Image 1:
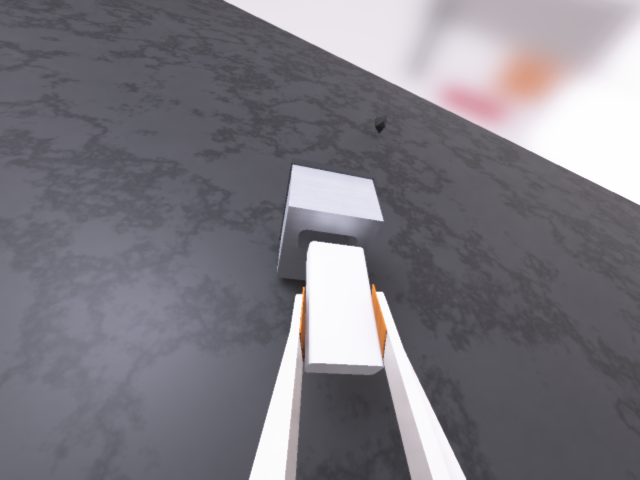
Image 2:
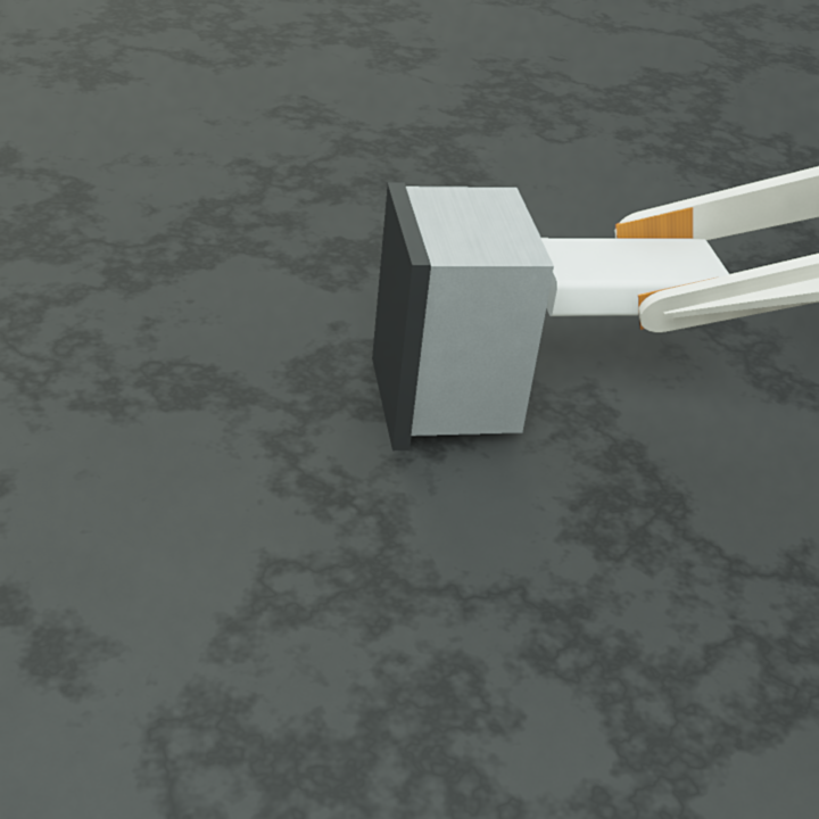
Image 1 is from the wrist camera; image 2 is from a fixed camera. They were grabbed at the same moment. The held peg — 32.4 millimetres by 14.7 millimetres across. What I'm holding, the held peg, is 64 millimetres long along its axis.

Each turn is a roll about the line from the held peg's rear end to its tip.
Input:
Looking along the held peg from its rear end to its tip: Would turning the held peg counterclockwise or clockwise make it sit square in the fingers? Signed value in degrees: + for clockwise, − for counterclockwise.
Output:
-15

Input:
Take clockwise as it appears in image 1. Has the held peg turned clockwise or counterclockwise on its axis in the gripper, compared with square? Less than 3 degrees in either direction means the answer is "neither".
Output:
Clockwise

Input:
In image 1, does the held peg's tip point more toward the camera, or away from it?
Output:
Away
